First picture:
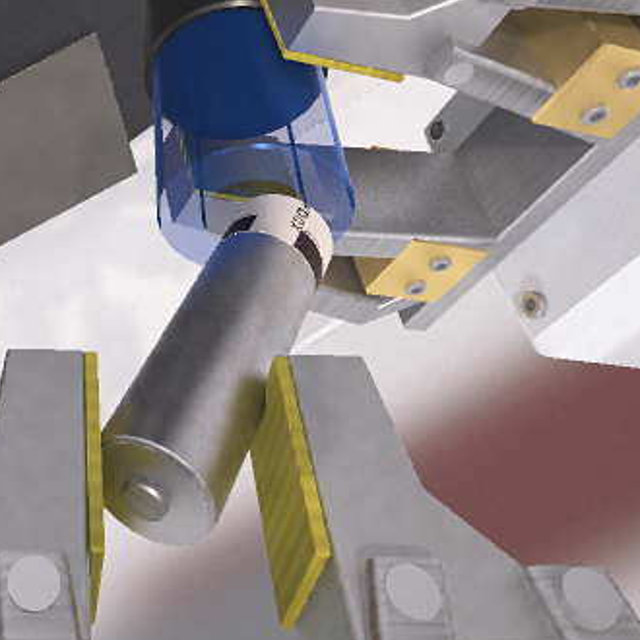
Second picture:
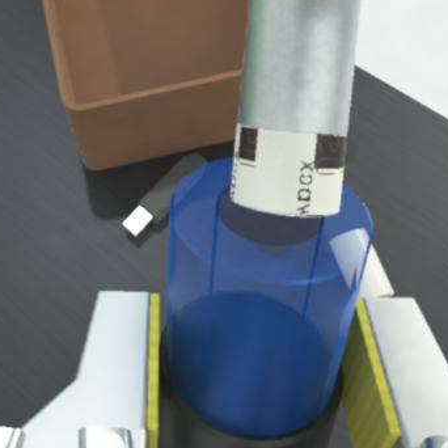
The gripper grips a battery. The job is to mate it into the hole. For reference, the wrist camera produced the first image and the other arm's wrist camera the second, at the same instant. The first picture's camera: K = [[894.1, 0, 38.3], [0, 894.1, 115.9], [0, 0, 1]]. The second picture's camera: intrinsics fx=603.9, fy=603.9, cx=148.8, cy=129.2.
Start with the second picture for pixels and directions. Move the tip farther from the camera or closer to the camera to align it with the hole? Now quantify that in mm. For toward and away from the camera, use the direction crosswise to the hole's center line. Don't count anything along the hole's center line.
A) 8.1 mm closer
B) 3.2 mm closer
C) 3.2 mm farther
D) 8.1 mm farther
C
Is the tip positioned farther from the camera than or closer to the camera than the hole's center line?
Closer
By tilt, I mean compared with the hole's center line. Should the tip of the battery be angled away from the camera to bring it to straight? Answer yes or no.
yes
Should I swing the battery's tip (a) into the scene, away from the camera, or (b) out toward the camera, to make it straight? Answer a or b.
a
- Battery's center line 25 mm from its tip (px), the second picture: (301, 18)
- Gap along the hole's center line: 3.5 mm
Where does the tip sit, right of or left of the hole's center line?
Right
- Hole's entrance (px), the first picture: (254, 215)
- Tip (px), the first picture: (282, 236)
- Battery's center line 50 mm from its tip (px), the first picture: (147, 494)
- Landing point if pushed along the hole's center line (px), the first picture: (279, 217)
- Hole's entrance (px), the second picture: (269, 209)
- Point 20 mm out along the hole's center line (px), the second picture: (287, 84)
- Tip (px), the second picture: (283, 205)
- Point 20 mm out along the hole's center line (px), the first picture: (270, 330)
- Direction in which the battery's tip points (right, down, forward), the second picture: [-0.08, 0.99, 0.07]
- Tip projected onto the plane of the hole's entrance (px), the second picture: (280, 225)
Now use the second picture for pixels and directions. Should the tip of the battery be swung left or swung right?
It should be swung left.
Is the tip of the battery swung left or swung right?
It's swung right.
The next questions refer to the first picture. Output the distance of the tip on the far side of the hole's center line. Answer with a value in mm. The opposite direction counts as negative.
1.2
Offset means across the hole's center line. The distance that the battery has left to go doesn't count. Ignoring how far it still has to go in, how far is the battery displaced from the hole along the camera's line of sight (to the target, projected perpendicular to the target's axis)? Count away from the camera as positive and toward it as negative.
+1.2 mm
